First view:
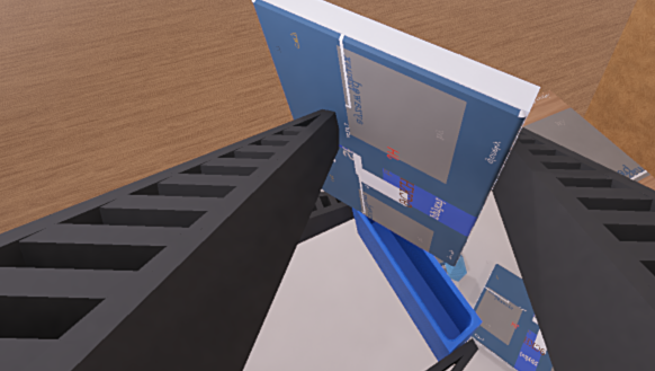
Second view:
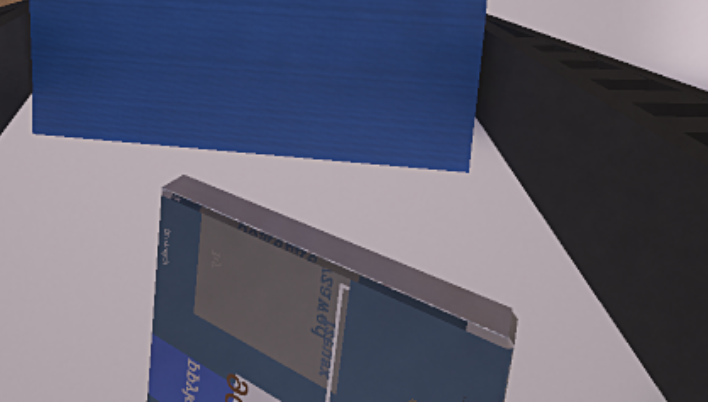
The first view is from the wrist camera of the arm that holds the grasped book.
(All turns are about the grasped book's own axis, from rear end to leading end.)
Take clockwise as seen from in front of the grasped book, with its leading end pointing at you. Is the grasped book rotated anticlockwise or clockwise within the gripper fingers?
Anticlockwise
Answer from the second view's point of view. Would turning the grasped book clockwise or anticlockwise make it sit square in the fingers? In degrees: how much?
28° clockwise
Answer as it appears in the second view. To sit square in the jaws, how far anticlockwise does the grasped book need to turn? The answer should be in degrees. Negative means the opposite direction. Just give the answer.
-28
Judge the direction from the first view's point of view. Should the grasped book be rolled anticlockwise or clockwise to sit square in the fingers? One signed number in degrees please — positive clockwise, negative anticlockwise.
-28
